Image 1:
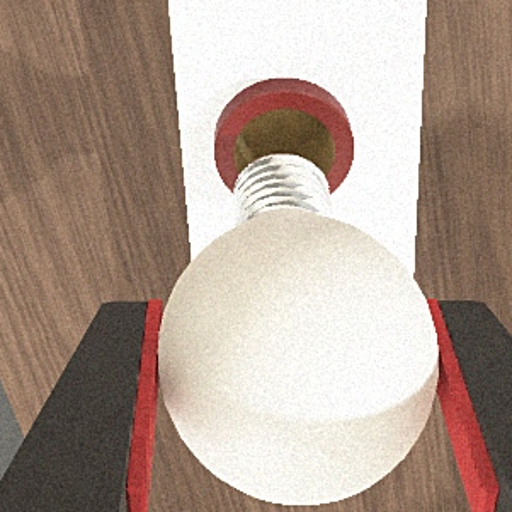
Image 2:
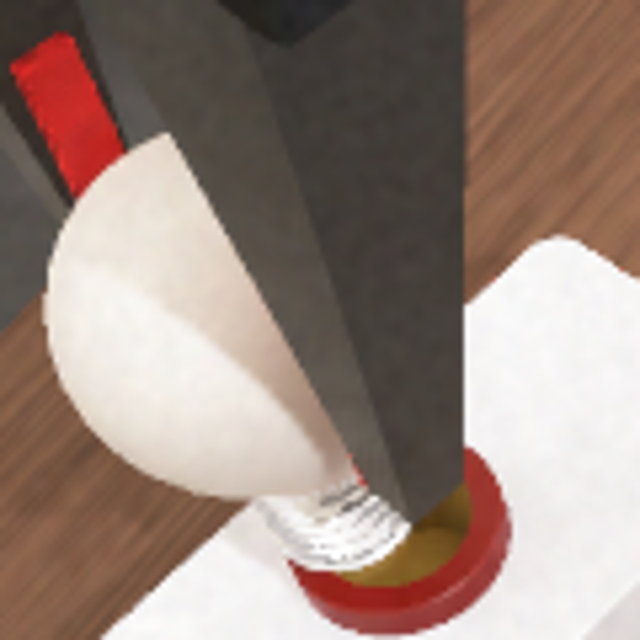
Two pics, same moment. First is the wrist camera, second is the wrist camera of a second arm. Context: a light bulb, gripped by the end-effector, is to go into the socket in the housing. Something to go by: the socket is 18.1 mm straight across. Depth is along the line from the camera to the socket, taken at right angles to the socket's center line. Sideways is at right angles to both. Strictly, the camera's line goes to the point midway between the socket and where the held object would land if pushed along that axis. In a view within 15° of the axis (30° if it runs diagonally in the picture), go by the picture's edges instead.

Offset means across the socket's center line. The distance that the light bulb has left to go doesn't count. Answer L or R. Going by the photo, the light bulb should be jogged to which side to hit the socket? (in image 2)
R
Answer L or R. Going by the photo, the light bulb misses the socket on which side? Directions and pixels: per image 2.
L
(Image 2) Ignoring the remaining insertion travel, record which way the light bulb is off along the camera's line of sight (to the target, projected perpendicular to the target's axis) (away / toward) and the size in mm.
Toward, 1 mm
